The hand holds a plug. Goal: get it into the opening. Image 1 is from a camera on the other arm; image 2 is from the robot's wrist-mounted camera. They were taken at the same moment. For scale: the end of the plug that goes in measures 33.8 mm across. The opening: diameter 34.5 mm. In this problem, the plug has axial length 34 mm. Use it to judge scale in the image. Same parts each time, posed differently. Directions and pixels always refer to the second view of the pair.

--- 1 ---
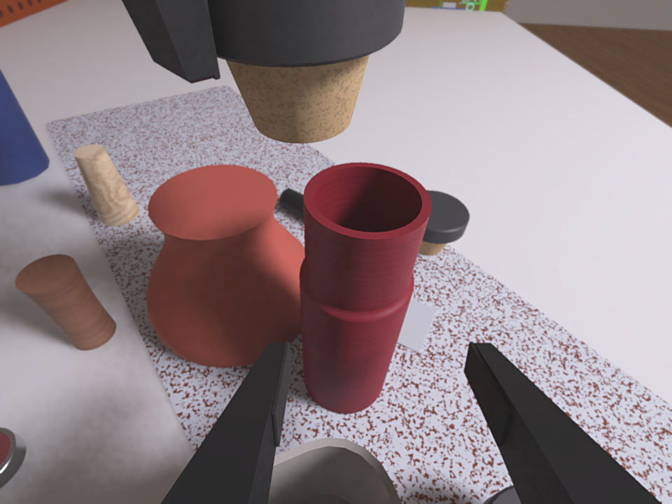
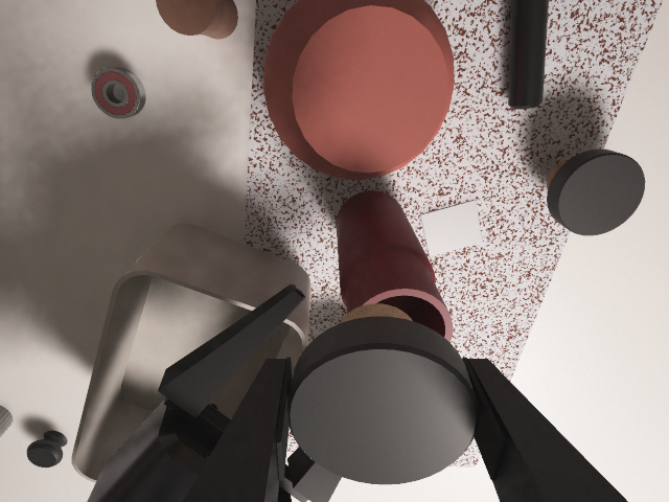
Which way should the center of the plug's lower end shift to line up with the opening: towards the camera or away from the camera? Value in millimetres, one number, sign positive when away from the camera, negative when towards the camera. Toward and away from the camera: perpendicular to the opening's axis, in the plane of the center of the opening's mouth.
18

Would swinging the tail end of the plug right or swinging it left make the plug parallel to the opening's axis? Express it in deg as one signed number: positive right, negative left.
4
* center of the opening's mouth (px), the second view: (400, 334)
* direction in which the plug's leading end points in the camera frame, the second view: [0.08, -0.43, 0.90]
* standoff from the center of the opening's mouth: 24 mm

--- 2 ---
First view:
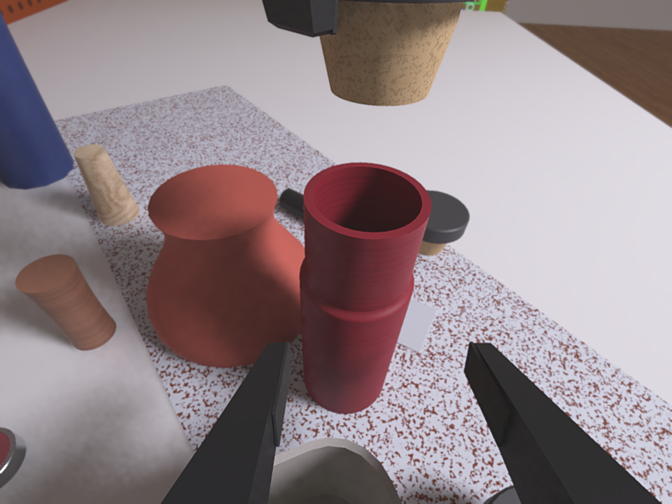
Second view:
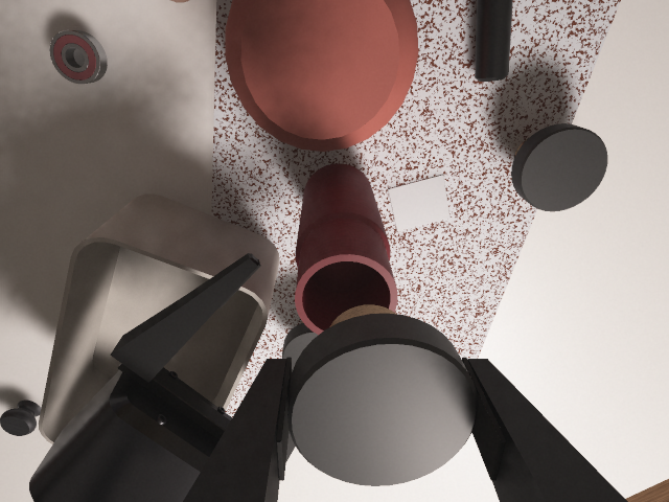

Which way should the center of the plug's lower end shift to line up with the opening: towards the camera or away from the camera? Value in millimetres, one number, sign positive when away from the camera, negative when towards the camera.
4

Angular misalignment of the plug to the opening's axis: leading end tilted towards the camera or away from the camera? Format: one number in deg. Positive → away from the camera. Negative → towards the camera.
4

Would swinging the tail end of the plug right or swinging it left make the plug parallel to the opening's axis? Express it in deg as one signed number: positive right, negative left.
-2
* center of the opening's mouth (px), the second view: (346, 300)
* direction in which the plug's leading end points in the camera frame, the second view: [-0.03, -0.39, 0.92]
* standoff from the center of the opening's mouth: 30 mm

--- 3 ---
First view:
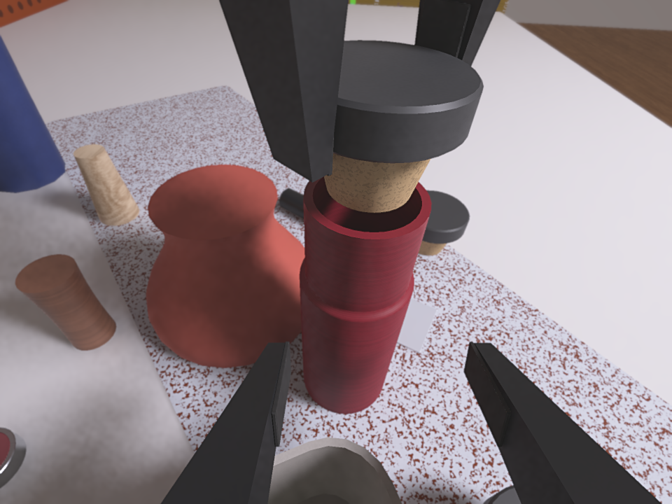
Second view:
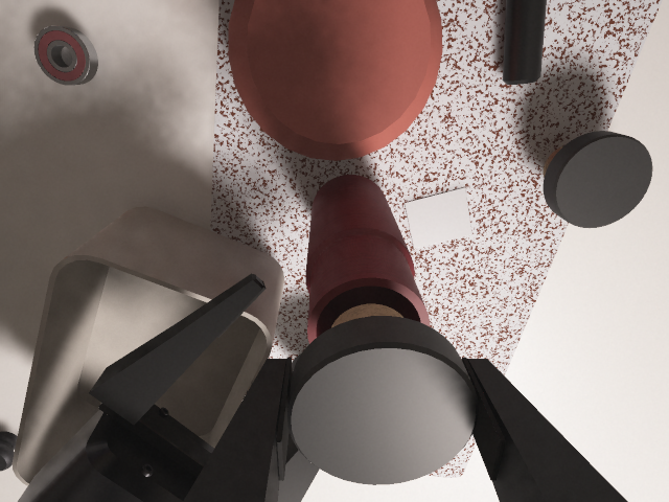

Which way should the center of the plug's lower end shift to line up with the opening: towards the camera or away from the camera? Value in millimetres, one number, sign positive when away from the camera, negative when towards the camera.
0

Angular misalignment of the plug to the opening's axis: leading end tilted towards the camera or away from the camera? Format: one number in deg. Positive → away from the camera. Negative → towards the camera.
0

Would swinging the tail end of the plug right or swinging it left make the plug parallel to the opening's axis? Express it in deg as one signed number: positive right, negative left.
0
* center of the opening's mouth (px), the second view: (368, 331)
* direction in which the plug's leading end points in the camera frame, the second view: [0.00, -0.42, 0.91]
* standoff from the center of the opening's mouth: 4 mm

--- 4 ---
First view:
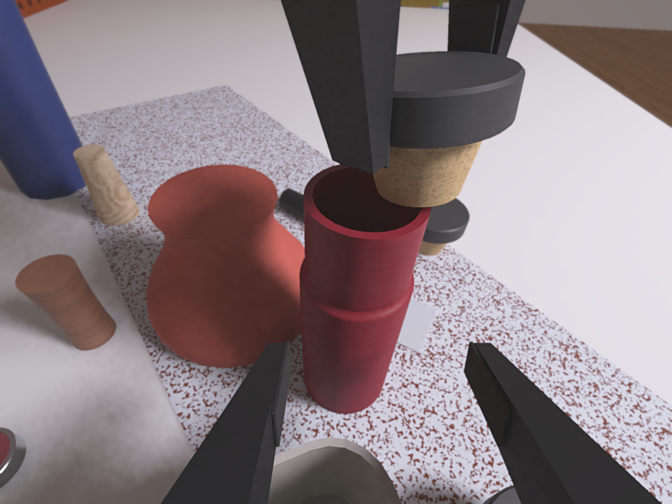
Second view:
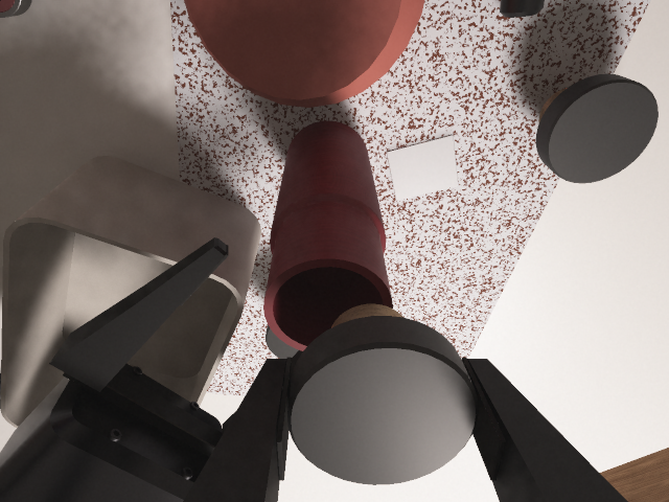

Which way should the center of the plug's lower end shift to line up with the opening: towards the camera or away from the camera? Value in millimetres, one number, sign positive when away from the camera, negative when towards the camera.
-11

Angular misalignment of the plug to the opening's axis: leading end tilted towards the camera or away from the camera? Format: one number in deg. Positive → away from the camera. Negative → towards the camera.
10

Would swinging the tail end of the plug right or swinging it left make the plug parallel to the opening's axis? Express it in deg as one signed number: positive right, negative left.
-1
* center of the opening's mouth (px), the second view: (328, 311)
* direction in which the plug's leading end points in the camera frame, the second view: [0.00, -0.42, 0.91]
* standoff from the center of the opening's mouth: 2 mm

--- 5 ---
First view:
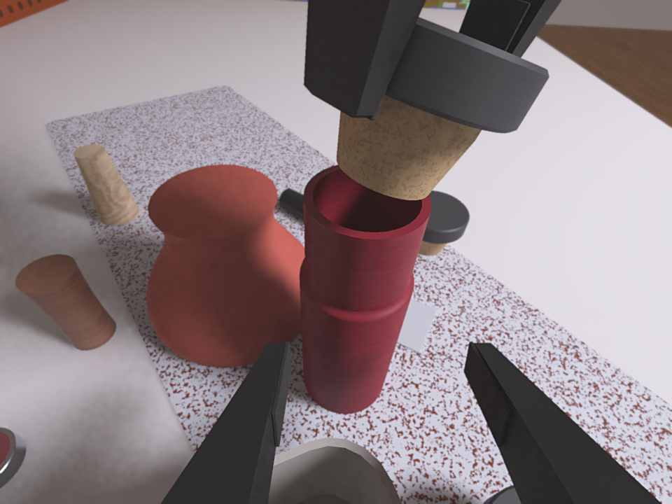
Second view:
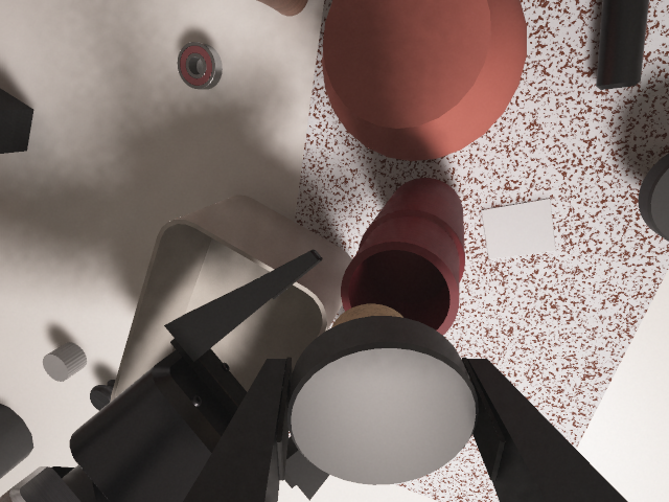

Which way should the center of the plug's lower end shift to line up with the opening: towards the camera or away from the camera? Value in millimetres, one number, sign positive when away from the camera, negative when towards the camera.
-10

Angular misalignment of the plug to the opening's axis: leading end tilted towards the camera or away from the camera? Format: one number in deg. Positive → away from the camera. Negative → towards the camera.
-1

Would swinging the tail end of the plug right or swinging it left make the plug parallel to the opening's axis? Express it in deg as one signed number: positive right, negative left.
-18
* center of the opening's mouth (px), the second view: (397, 297)
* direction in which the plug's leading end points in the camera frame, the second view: [0.00, -0.42, 0.91]
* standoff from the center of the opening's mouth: 15 mm
